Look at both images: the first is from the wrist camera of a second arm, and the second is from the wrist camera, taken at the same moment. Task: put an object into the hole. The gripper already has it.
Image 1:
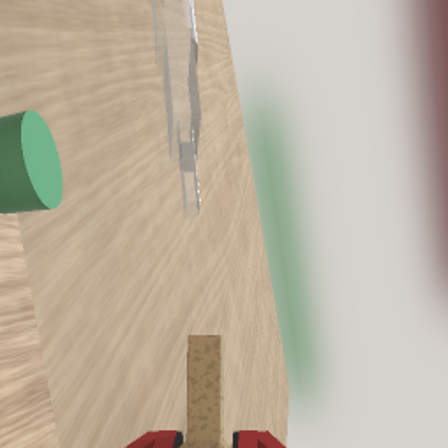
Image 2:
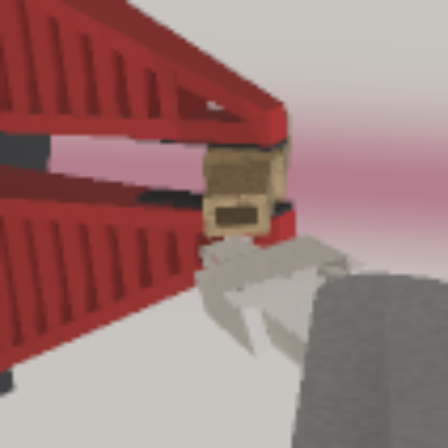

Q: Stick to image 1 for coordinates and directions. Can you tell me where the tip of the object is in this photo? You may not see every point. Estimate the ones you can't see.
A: (192, 210)

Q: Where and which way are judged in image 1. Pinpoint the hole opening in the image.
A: (206, 338)

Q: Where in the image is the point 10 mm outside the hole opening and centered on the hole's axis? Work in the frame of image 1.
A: (207, 277)

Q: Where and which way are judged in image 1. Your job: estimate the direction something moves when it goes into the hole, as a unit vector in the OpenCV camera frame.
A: [0.00, 0.99, -0.12]

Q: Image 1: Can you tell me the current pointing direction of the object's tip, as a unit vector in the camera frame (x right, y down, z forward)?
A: [0.13, 0.90, -0.43]

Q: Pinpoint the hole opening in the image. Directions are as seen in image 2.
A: (235, 216)

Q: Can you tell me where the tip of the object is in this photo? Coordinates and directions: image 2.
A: (222, 250)

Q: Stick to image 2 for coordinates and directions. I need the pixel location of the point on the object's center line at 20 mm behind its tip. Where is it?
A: (268, 281)

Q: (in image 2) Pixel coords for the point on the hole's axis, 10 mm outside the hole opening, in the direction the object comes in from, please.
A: (230, 240)

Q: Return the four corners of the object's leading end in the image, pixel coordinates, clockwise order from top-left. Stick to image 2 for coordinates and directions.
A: (198, 248), (240, 233), (245, 252), (203, 267)

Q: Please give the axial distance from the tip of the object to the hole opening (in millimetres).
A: 21

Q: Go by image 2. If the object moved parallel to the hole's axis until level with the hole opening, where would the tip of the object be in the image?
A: (234, 197)

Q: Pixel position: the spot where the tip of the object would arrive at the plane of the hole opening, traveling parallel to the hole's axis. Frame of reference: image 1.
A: (191, 338)

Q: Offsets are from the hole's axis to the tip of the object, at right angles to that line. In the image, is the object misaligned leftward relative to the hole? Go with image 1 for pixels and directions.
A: Yes

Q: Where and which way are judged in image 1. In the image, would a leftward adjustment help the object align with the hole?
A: No

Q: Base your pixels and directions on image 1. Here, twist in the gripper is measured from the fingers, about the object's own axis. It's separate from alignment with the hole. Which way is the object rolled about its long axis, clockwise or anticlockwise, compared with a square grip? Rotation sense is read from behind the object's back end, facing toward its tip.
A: Anticlockwise

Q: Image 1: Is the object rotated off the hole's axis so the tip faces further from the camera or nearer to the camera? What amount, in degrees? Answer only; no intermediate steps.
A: 19.3 degrees nearer

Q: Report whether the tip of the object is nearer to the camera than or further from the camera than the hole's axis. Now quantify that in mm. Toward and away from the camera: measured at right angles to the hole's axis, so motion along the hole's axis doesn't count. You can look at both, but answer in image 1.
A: 0 mm
